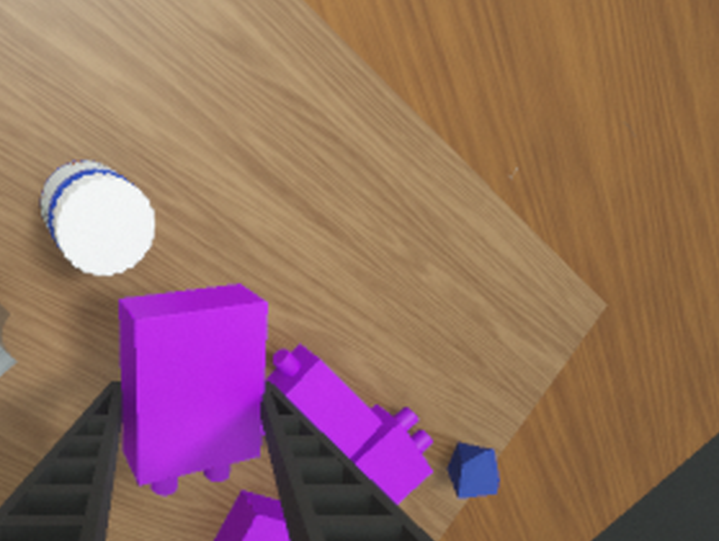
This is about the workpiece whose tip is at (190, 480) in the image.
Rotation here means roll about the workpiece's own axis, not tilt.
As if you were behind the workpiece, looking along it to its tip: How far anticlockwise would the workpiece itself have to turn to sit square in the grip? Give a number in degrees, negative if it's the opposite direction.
-20
